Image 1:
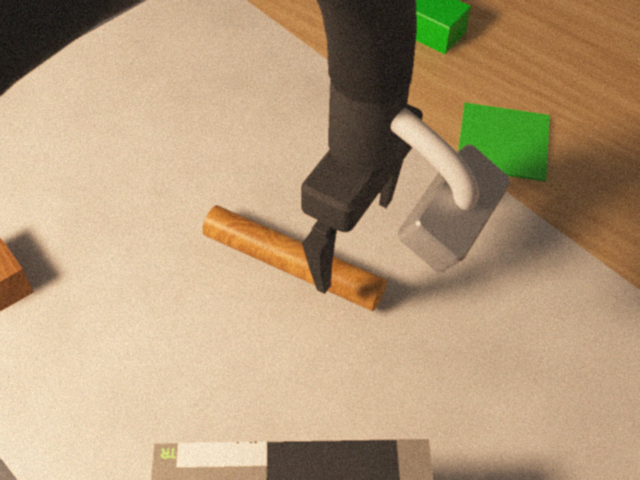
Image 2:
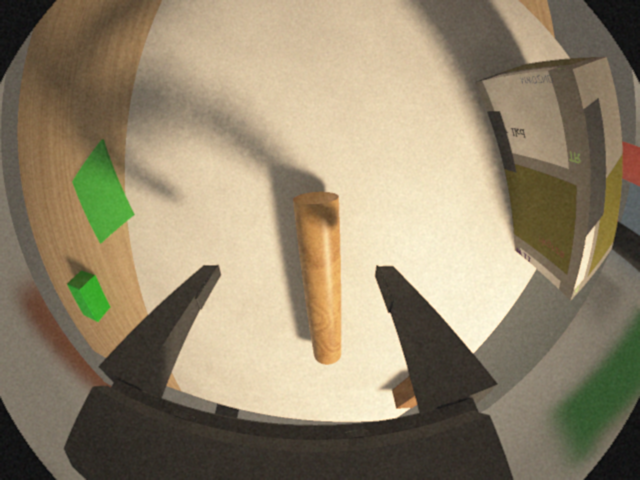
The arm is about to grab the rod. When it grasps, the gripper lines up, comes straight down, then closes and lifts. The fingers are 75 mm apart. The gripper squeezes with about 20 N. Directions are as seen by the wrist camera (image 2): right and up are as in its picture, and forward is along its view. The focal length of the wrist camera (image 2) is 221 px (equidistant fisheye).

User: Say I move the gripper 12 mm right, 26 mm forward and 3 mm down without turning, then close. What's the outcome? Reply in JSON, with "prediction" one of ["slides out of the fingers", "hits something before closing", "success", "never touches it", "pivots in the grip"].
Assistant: {"prediction": "slides out of the fingers"}

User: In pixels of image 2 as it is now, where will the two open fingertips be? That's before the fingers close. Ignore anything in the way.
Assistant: (256, 269) and (383, 268)

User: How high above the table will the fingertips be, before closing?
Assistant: 21 mm
